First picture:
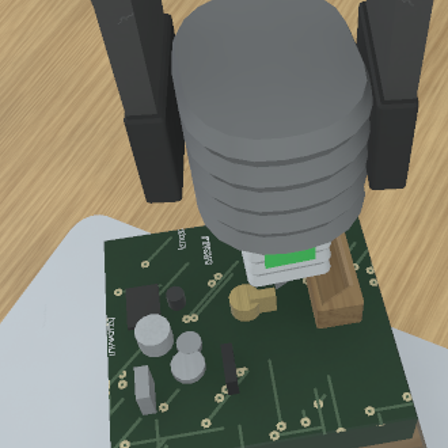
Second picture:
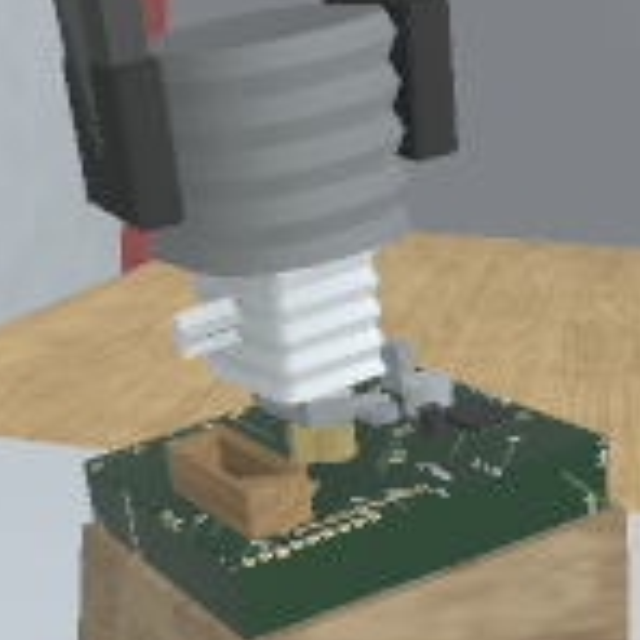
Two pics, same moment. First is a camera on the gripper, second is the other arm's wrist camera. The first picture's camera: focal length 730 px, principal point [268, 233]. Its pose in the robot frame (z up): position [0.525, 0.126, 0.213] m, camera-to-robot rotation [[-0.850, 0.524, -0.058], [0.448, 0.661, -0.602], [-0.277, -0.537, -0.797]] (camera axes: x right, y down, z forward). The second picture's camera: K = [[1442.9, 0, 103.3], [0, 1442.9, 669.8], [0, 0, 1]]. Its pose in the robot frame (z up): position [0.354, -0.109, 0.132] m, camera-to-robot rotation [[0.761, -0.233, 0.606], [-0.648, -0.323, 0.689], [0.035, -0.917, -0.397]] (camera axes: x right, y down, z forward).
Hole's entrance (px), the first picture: [327, 255]
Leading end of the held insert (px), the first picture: [278, 247]
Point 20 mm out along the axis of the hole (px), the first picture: [329, 199]
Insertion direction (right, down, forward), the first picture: [0.04, 0.59, 0.81]
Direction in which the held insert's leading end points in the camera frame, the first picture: [0.04, 0.60, 0.80]
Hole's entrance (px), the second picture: [232, 456]
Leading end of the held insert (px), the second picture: [296, 411]
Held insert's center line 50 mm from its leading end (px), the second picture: [251, 54]
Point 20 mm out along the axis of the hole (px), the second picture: [212, 324]
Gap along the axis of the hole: 4.0 mm
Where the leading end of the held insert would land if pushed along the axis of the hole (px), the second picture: [300, 436]
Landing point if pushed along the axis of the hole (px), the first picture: [279, 257]
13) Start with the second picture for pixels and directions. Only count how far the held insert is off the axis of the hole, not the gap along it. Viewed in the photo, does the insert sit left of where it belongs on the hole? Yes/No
No
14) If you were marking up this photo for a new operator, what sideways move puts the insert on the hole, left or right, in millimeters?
Left, 10.3 mm
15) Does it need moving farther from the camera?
No.
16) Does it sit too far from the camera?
Yes.
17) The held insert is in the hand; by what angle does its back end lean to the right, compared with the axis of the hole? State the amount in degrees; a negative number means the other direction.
+0.2
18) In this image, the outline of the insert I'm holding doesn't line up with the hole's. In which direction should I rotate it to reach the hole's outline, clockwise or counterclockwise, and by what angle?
Clockwise, 2.4°.
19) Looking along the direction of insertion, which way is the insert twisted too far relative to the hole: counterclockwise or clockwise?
counterclockwise
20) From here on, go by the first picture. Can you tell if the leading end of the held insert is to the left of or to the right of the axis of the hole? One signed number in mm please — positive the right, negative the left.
-10.8
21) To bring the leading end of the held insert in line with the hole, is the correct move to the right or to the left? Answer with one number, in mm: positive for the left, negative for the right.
-10.8
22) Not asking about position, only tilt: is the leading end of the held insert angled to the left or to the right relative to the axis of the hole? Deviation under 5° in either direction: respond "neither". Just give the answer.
neither
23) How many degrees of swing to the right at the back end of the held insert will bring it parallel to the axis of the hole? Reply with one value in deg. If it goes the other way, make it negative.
+0.1
